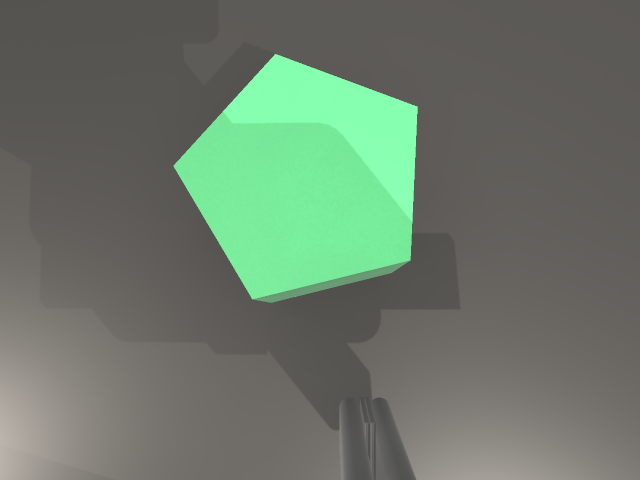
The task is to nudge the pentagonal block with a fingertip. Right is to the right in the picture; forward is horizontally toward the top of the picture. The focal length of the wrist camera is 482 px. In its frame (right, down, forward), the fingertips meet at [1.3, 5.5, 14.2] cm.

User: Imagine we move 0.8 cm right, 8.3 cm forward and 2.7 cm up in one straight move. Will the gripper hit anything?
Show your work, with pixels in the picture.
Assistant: Path of the gripper's tip: [364, 427] to [398, 121]
Height above the table: 1.0 cm to 3.7 cm
After 3.7 cm, a finger hits the pentagonal block at [359, 275].
Answer: Yes
